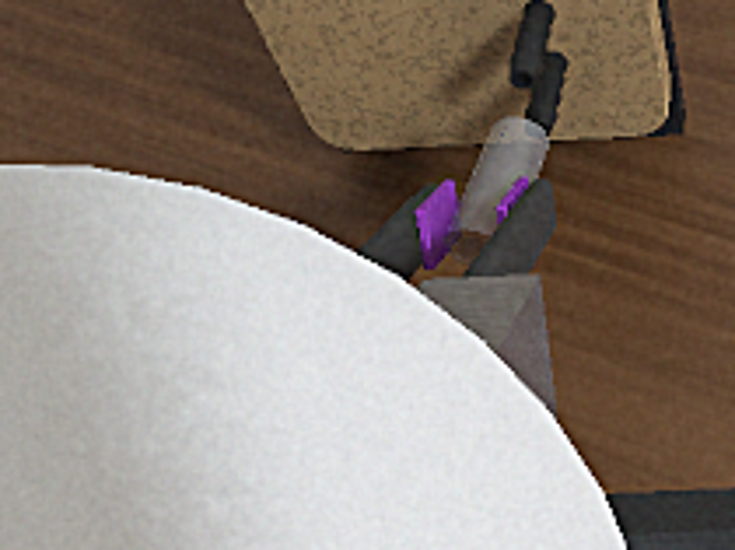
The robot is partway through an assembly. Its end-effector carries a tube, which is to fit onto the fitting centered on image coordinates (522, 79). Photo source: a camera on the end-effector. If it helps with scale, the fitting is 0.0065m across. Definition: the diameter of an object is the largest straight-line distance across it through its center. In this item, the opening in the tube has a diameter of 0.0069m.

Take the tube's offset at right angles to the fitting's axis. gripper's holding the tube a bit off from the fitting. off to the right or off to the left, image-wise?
to the right
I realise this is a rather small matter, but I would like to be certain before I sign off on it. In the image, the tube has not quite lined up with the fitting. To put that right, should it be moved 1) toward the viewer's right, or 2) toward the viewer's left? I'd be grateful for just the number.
2
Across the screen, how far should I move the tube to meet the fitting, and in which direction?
2.2 mm to the left
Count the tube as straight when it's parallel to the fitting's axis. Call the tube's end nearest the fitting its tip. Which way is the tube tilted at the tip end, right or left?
Right
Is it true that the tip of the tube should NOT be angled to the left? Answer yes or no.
no
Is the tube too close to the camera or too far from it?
Too far
